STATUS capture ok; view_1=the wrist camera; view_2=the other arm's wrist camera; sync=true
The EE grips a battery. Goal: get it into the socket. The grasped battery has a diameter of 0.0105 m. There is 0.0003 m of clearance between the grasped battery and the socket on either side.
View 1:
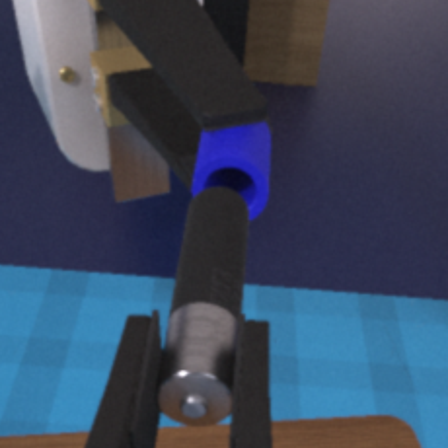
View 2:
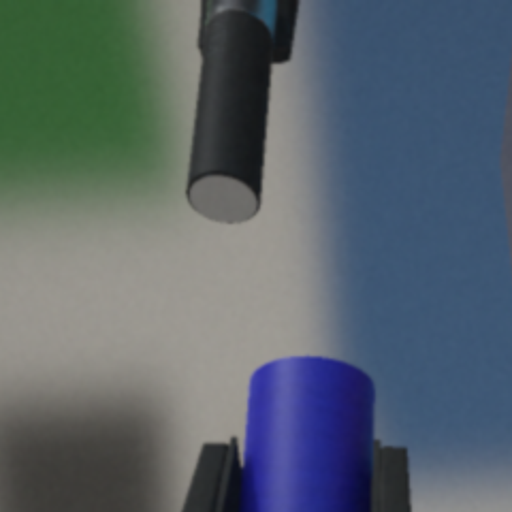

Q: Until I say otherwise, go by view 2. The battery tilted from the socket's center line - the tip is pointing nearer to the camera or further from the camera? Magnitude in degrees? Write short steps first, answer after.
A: Tip at (223, 200)
30 mm back along its center line: (239, 41)
If it were straight, that would be at (239, 41)
The difference has a component of 0.0 px further from the camera
At about 5.72 px/mm, that's 0.0 / 5.72 = 0.0 mm
Its tail end leans asin(0.0 / 30) = 0° that way
So: 0 degrees
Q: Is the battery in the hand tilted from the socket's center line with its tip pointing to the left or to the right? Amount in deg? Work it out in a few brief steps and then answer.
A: Tip at (223, 200)
30 mm back along its center line: (239, 41)
If it were straight, that would be at (239, 41)
The difference has a component of 0.0 px to the left
At about 6.65 px/mm, that's 0.0 / 6.65 = 0.0 mm
Its tail end leans asin(0.0 / 30) = 0° that way
So: 0 degrees
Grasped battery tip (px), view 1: (218, 212)
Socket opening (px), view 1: (230, 192)
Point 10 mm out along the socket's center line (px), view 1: (227, 218)
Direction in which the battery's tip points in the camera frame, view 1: [0.06, -0.73, 0.68]
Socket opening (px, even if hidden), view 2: (312, 388)
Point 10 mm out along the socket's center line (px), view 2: (315, 321)
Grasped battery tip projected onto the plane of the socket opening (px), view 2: (204, 385)
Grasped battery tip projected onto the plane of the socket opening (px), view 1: (229, 129)
